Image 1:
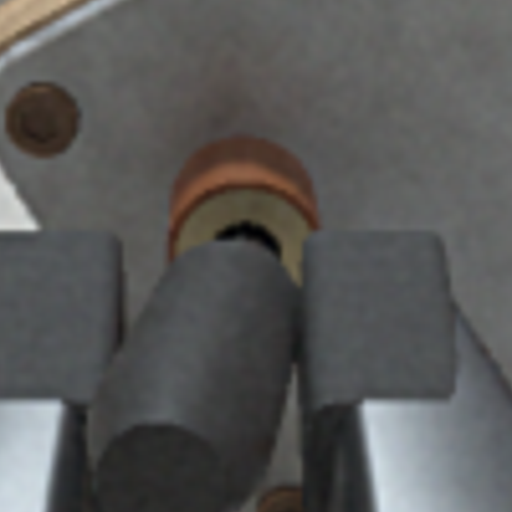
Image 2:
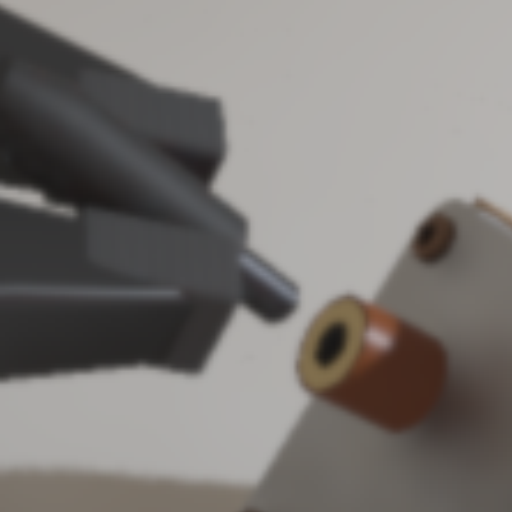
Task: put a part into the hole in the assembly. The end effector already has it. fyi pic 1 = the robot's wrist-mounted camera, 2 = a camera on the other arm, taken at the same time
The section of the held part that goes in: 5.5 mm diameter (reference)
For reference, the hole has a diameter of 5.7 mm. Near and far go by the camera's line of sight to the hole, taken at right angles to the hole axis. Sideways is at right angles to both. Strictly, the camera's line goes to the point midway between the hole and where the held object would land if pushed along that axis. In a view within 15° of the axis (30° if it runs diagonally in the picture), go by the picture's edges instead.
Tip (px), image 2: (287, 308)
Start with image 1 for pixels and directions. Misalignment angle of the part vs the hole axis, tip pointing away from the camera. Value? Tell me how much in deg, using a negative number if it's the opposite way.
6
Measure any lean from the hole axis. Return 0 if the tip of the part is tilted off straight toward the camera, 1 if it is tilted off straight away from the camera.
1
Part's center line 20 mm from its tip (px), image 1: (212, 354)
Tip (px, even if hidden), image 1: (243, 273)
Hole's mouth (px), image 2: (331, 344)
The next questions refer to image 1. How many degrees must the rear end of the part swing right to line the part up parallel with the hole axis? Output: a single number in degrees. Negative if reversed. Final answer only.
6
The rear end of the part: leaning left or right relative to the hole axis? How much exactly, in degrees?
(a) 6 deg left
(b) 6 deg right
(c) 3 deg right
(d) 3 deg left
a
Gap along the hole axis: 7.9 mm
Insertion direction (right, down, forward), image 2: [0.79, 0.32, 0.53]
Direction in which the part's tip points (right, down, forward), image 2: [0.72, 0.46, 0.52]
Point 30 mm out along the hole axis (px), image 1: (253, 424)
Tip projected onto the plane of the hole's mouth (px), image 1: (242, 237)
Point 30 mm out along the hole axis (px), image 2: (115, 237)
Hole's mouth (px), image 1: (245, 256)
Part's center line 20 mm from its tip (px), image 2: (153, 208)
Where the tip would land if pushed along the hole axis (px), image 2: (340, 335)
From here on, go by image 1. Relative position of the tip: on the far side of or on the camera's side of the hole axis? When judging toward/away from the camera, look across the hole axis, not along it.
Camera's side
